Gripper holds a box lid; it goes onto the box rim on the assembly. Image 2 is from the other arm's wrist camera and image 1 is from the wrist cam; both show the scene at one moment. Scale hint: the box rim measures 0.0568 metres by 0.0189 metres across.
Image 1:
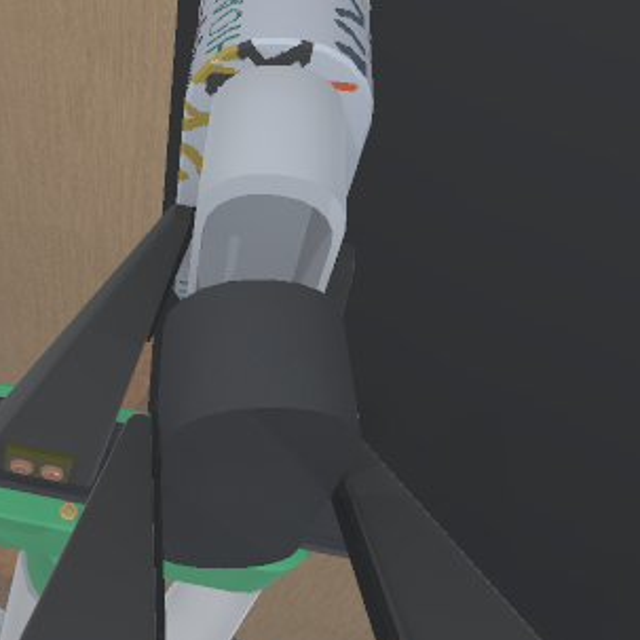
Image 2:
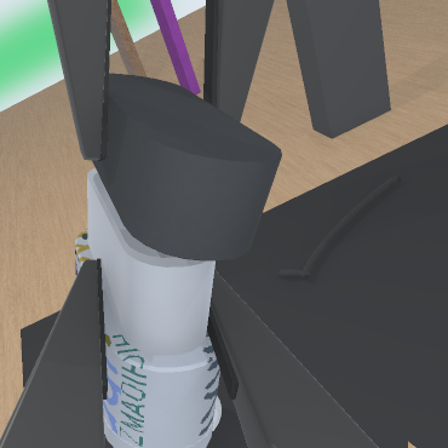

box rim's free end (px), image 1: (249, 315)
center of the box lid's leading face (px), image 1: (233, 396)
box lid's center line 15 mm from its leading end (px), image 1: (240, 494)
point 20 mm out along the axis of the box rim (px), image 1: (239, 437)
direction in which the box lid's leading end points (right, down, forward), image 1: [0.01, -0.82, 0.57]
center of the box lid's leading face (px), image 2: (151, 182)
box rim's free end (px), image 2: (140, 203)
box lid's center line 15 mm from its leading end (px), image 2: (166, 113)
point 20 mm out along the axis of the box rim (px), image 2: (144, 121)
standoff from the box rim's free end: 8.9 mm
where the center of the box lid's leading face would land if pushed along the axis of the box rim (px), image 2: (149, 219)
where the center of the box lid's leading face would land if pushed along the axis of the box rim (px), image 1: (238, 347)
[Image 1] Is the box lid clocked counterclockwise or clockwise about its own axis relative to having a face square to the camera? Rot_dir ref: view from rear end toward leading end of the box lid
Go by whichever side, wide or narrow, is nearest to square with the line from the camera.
clockwise
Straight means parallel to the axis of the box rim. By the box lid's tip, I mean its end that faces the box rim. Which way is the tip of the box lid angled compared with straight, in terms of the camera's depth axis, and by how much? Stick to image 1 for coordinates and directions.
Toward the camera, 3°
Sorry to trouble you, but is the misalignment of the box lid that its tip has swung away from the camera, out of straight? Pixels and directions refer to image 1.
No
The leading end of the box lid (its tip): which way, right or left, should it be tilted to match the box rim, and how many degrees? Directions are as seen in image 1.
Right, 8°
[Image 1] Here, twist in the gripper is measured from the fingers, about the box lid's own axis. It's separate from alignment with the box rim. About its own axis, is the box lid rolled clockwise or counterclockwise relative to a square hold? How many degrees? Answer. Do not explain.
0°
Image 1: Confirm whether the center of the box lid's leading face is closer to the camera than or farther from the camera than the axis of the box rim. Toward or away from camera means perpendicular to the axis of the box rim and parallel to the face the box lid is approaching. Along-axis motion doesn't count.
farther
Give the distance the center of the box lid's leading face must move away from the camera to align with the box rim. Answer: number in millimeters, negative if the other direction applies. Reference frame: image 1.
-8.6
